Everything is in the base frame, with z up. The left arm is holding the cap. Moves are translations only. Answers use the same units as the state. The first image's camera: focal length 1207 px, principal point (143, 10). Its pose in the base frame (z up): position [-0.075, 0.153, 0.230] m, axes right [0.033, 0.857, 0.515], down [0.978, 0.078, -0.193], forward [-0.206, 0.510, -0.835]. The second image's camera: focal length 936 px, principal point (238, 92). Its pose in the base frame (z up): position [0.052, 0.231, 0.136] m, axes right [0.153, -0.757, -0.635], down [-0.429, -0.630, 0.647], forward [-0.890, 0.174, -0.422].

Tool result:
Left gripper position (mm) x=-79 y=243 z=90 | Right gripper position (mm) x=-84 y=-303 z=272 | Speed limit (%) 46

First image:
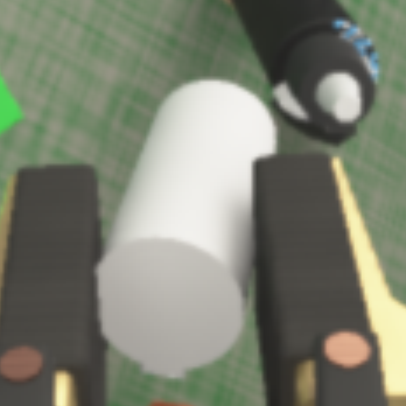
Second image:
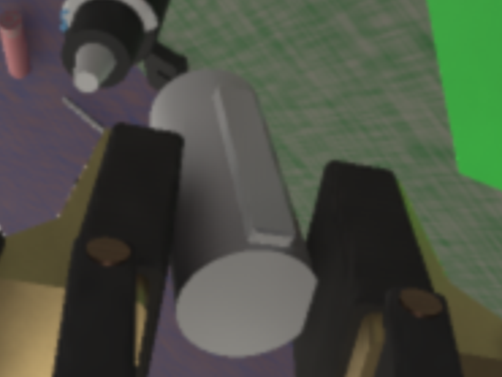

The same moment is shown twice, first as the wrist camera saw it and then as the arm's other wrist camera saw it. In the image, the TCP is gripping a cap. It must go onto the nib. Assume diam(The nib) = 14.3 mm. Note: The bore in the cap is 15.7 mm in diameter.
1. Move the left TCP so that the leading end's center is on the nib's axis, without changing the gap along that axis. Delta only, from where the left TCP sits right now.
x=-2 y=19 z=11

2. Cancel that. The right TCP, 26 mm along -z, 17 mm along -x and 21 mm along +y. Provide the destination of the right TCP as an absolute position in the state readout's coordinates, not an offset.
x=-101 y=-282 z=246

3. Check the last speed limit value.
46%
